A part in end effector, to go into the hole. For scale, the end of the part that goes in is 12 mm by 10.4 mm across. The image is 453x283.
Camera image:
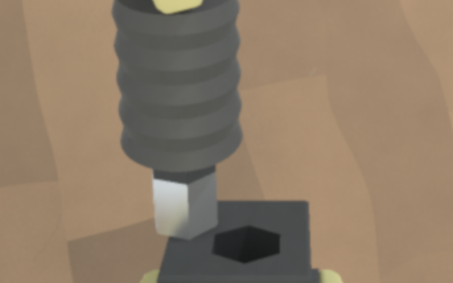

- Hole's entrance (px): (246, 243)
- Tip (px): (185, 220)
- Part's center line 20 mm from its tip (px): (180, 116)
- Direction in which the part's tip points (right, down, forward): [0.00, 0.95, 0.31]
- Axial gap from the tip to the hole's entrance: 0.8 mm
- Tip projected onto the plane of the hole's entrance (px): (185, 224)
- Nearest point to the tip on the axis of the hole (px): (246, 239)
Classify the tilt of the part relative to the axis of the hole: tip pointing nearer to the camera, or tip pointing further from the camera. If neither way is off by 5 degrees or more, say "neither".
Further
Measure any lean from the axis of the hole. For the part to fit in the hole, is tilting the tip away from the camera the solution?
No
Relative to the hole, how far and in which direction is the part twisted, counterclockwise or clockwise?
It's twisted 13° counterclockwise.
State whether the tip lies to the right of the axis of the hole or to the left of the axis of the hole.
Left
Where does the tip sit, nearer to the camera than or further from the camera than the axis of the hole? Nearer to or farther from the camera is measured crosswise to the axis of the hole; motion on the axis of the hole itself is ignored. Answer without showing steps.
Further
